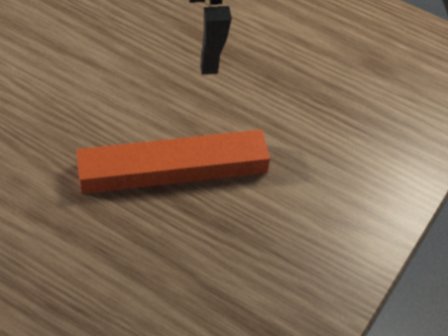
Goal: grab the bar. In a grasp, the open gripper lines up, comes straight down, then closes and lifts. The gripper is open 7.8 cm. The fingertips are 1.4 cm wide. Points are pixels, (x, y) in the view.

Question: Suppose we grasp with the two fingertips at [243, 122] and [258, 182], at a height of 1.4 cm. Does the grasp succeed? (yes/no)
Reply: yes
